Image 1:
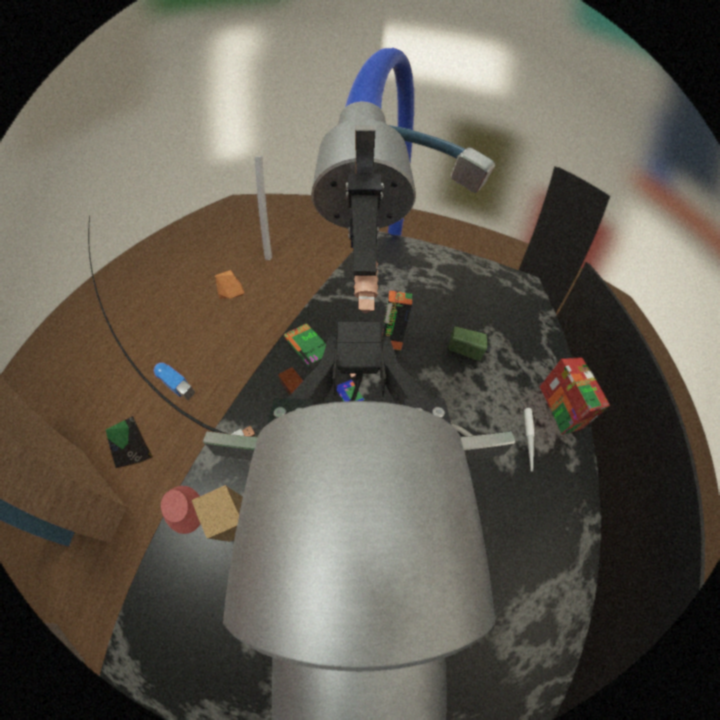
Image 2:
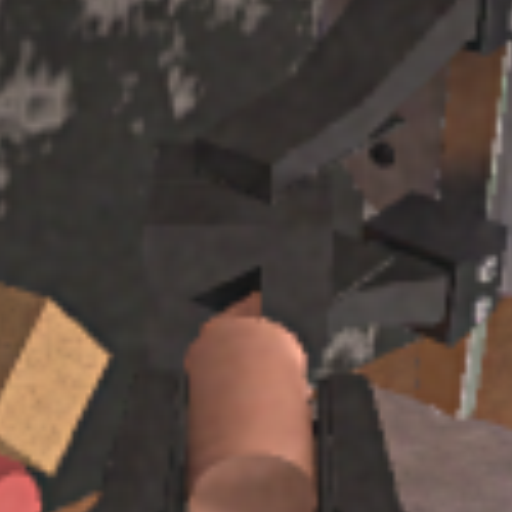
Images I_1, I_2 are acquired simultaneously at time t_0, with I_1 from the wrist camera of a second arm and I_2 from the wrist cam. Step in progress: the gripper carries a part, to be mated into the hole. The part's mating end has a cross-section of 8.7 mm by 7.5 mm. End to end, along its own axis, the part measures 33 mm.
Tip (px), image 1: (365, 310)
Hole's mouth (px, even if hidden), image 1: (359, 329)
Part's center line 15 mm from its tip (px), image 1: (366, 287)
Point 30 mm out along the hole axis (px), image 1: (359, 282)
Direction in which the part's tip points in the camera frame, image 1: [-0.01, 0.99, -0.16]
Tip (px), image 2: (241, 321)
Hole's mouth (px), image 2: (237, 299)
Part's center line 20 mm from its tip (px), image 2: (248, 423)
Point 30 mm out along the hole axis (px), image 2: (231, 448)
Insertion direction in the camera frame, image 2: [0.01, -0.62, 0.78]
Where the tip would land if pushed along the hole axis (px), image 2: (243, 274)
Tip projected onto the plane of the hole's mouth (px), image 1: (366, 328)
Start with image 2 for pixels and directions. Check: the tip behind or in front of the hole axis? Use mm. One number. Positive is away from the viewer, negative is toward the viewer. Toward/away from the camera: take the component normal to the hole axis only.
-4
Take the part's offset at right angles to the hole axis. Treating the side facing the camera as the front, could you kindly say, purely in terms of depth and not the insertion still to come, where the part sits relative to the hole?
In front of it
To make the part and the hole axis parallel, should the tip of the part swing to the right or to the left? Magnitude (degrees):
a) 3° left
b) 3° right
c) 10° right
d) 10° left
b
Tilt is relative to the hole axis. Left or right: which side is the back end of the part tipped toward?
Right
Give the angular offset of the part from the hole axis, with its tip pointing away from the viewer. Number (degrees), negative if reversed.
1
